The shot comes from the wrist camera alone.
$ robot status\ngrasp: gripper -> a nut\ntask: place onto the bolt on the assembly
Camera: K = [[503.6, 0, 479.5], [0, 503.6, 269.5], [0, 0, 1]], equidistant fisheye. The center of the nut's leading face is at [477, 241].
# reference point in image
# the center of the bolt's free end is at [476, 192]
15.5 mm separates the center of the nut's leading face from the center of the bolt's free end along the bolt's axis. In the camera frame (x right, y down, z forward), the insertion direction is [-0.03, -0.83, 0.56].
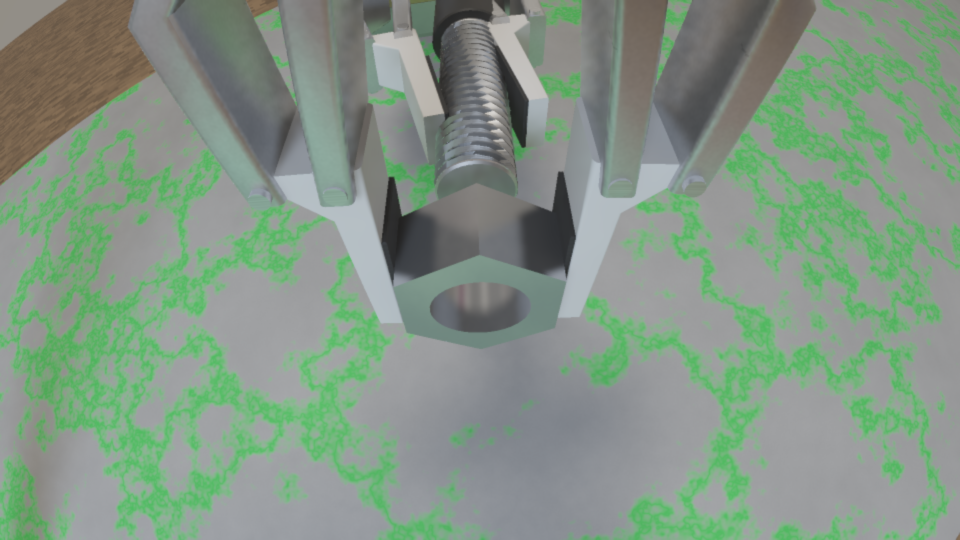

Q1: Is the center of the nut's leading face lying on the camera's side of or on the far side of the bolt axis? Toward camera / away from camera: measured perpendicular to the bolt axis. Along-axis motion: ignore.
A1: far side
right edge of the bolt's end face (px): [515, 190]
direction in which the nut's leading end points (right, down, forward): [-0.03, -0.83, 0.56]
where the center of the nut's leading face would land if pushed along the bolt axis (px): [476, 197]
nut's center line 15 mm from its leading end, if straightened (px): [479, 290]
